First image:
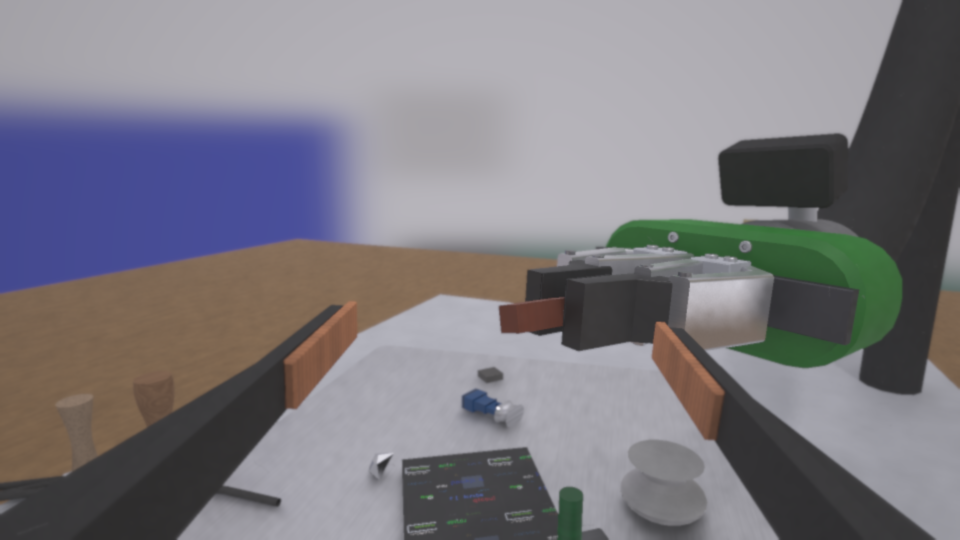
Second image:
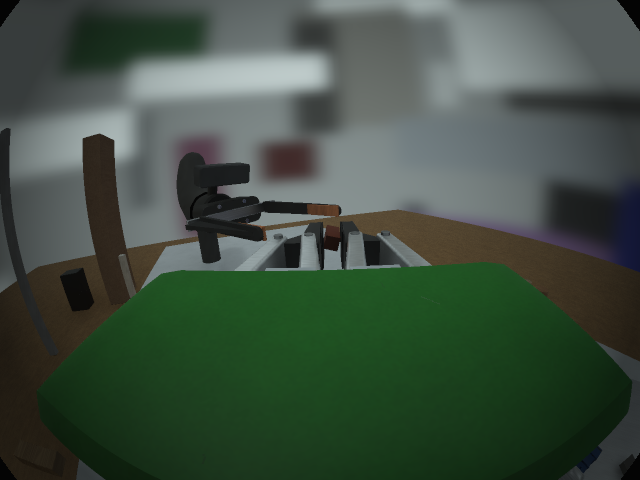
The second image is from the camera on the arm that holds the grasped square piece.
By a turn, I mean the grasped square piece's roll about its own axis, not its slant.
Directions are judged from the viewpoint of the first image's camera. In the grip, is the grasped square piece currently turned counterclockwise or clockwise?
counterclockwise
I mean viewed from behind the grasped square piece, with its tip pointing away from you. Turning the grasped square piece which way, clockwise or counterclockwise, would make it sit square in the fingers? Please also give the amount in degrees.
14 degrees counterclockwise
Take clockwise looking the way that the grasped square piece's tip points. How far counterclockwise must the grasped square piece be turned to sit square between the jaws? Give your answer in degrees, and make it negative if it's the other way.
+14
